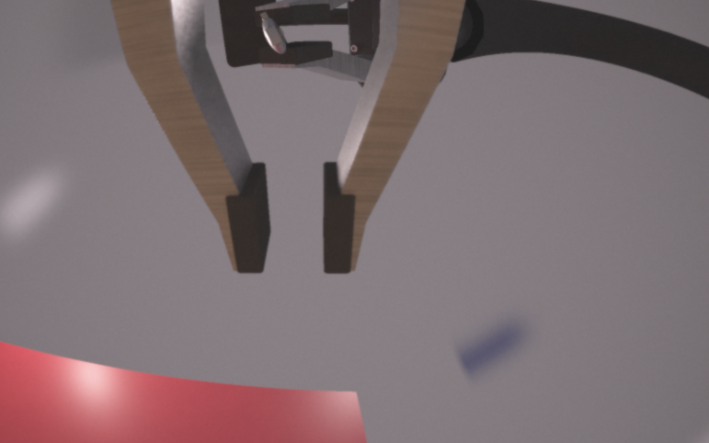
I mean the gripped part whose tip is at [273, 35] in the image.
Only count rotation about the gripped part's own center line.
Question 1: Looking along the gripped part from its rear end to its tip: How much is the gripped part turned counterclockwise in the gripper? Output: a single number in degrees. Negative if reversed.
-20
